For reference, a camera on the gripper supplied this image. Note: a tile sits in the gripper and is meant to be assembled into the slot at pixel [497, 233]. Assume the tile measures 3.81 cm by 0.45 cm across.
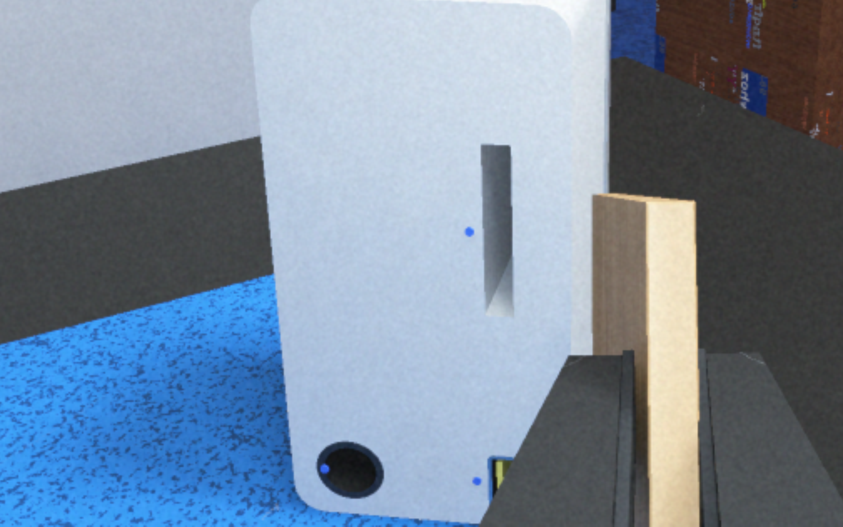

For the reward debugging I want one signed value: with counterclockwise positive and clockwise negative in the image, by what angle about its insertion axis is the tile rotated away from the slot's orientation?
2°
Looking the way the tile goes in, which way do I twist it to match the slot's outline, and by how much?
Clockwise, 2°
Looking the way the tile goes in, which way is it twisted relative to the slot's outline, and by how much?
Counterclockwise, 2°
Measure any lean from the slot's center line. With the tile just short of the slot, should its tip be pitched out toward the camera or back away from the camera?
Out toward the camera
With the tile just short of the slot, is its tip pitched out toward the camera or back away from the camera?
Back away from the camera
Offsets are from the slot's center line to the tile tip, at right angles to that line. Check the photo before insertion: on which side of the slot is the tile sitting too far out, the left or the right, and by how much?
The right, 24.0 mm
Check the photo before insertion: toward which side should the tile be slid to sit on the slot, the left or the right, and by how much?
The left, 24.0 mm
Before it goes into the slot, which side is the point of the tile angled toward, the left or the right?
It's angled toward the left.
